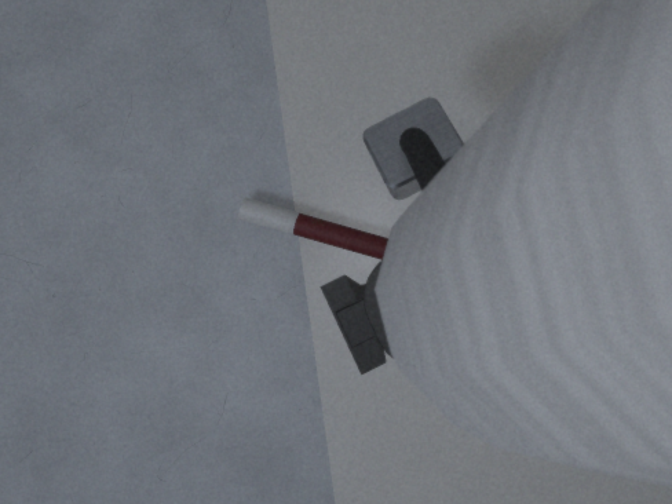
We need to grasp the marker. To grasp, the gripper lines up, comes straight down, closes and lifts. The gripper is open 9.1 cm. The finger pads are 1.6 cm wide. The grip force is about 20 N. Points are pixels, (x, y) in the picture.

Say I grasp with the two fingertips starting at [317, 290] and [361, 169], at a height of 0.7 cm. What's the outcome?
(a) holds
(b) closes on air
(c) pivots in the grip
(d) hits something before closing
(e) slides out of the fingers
a
